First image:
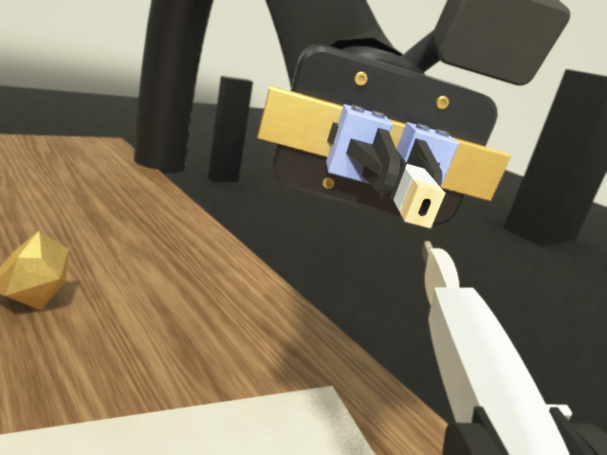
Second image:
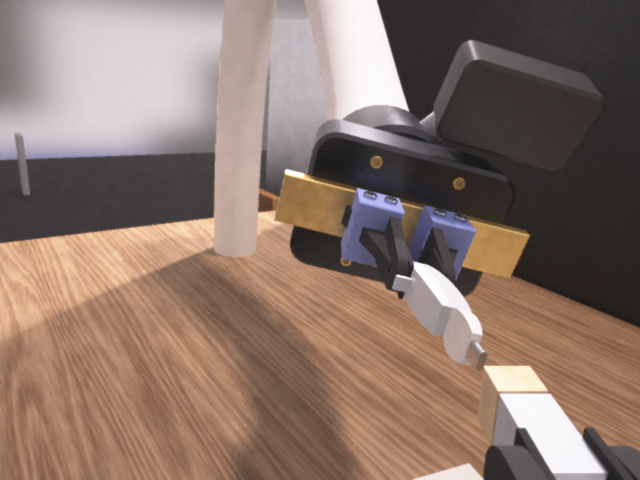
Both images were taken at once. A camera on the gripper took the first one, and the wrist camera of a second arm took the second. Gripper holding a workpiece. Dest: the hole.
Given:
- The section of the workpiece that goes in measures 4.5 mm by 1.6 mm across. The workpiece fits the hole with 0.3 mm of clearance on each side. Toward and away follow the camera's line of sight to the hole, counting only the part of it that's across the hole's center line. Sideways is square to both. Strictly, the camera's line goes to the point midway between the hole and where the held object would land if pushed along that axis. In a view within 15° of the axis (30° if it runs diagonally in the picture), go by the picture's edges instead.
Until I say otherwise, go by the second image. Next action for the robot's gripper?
Tilt the workpiece's tail end 4.4 degrees right and 4.2 degrees closer to the camera, pivoting on its leading end. Roll it 14.4 degrees clockwise, as seen from its tail end. Shift the workpiece 5.3 mm closer to the camera. Then guide it straight in.
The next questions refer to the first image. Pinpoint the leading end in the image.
[426, 248]
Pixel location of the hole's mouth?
[424, 207]
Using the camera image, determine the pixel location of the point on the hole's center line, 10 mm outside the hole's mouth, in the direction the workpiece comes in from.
[434, 221]
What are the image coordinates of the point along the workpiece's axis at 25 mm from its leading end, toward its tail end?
[456, 317]
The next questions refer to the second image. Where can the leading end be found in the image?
[481, 361]
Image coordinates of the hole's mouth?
[503, 393]
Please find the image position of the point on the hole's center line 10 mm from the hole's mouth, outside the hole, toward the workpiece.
[484, 361]
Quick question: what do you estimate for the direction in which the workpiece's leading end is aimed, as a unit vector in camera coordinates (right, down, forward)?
[0.03, 0.21, -0.98]
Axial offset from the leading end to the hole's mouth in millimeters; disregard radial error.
17.5 mm
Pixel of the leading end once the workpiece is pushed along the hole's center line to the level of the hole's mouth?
[513, 416]
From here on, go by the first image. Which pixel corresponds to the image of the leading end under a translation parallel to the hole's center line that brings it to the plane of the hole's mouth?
[410, 220]
